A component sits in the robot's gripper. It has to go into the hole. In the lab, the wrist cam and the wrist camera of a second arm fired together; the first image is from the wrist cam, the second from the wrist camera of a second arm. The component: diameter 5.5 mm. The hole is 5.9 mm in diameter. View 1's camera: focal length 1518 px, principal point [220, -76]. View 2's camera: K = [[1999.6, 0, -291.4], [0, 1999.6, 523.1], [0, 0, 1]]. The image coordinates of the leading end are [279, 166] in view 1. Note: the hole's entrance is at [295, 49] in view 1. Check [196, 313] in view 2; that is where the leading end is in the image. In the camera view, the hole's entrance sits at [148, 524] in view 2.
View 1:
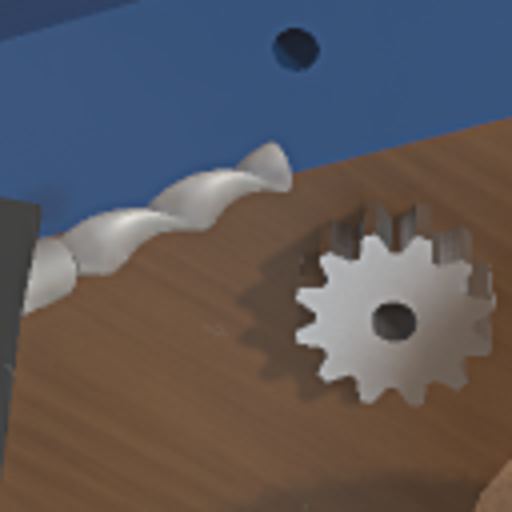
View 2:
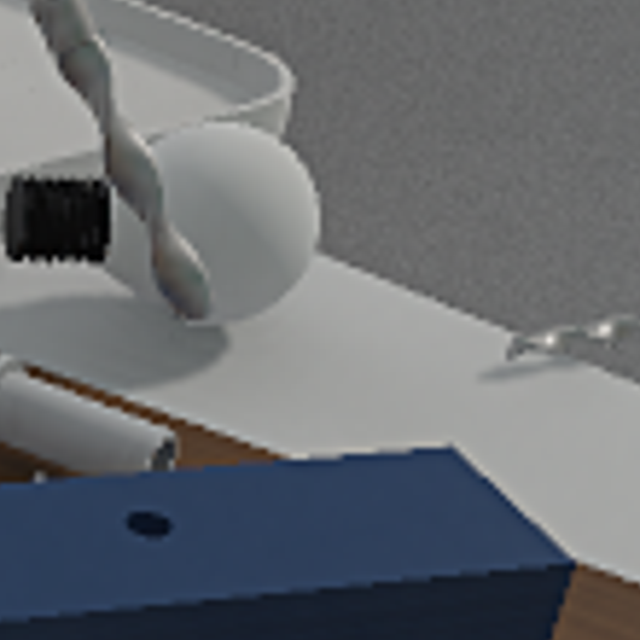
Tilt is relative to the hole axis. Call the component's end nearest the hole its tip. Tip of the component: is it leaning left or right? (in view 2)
Right.
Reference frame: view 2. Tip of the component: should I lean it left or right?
Left.
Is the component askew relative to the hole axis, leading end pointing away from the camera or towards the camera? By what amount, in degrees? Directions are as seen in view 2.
1° towards
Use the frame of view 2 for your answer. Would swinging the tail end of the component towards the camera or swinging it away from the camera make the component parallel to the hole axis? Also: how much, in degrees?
1° towards
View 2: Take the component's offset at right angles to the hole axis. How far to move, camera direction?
0.9 mm away from the camera.
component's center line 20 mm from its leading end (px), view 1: [157, 220]
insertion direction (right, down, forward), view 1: [0.12, -0.32, 0.94]
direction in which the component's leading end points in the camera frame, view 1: [0.62, -0.14, 0.77]
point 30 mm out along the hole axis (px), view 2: [192, 302]
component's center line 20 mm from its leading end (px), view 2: [126, 157]
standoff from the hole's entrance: 0.0291 m
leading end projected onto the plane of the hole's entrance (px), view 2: [153, 529]
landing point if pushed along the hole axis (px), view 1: [300, 57]
